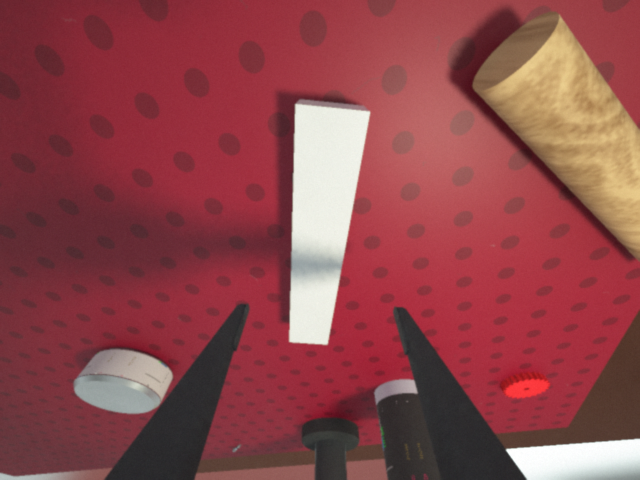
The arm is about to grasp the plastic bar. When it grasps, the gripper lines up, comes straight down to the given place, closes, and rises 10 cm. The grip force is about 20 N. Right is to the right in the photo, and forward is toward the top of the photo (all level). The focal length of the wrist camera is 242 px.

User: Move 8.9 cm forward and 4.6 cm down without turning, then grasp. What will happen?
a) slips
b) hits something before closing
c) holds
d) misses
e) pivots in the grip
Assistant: c
